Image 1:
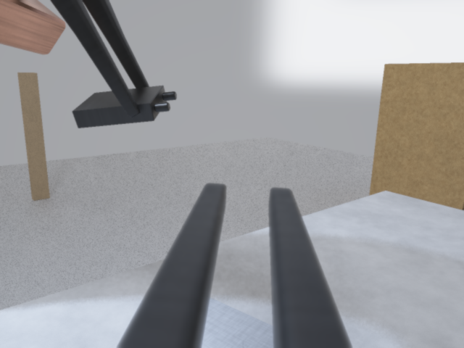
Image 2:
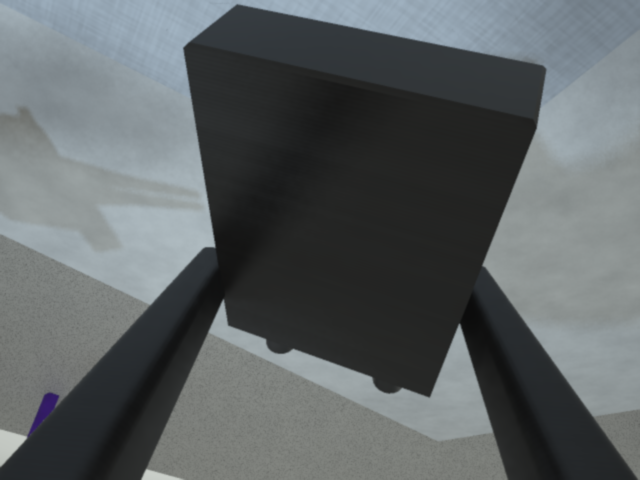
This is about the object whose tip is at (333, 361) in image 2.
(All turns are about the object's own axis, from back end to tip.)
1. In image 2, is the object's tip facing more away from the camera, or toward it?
away

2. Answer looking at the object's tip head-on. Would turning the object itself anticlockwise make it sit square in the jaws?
no
